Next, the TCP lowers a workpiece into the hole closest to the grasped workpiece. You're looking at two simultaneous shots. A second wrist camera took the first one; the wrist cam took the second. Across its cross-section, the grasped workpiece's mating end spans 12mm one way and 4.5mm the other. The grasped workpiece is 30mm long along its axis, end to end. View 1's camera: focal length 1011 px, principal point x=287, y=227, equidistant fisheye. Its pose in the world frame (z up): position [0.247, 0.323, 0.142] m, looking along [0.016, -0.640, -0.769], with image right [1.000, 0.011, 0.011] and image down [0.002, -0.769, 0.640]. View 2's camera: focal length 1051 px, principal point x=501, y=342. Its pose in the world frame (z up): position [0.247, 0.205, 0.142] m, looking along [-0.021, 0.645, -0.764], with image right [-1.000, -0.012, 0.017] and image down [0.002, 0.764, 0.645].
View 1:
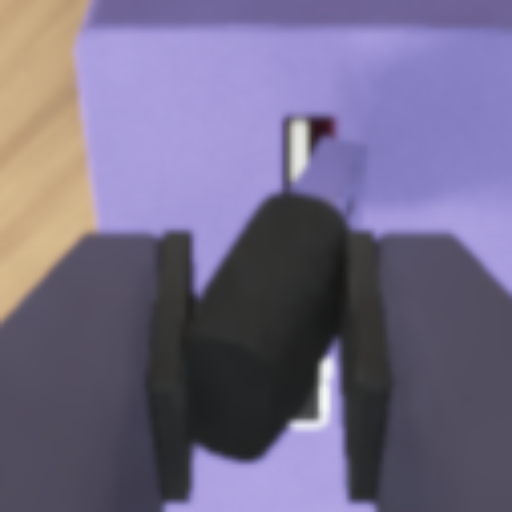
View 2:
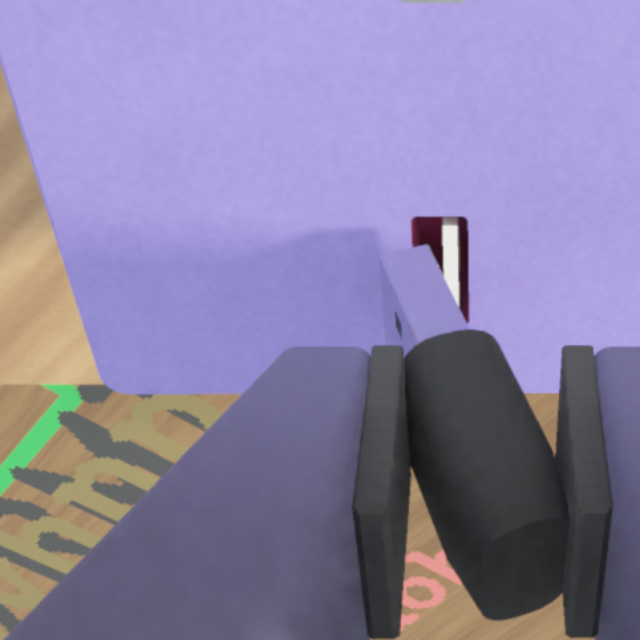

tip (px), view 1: x=341, y=194
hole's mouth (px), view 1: x=308, y=168
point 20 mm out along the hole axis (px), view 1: x=314, y=312
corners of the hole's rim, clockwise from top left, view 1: x=282, y=115, x=337, y=115, x=332, y=218, x=281, y=218
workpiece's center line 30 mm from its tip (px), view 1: x=226, y=401
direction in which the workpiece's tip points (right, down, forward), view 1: [0.32, -0.53, 0.79]
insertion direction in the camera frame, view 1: [-0.01, -0.64, 0.77]
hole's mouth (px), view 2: x=441, y=273
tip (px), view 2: x=405, y=298
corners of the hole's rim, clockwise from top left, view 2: x=410, y=216, x=468, y=216, x=469, y=325, x=416, y=325
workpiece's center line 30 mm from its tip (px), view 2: x=525, y=568
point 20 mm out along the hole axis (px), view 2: x=434, y=423
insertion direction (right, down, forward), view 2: [-0.02, -0.64, 0.76]
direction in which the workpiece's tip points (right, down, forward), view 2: [-0.35, -0.68, 0.65]
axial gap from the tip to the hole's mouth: 4 mm
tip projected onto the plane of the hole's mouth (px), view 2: x=408, y=272
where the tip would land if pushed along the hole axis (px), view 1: x=339, y=169
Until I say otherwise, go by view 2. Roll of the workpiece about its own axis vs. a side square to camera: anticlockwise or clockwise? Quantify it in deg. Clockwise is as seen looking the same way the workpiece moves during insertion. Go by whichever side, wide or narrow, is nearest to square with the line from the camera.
clockwise, 15°
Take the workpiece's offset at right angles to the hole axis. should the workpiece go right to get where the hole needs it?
yes
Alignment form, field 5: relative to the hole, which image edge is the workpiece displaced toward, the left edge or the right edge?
Left edge
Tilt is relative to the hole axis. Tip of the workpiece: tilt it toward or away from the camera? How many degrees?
Away, 4°
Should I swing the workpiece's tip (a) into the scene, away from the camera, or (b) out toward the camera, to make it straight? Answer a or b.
a
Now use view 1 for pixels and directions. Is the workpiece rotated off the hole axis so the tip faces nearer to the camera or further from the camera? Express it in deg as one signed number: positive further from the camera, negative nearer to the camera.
8
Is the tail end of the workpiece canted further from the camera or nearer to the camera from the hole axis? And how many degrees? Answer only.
nearer, 8°
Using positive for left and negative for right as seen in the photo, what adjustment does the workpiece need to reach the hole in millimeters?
+3 mm
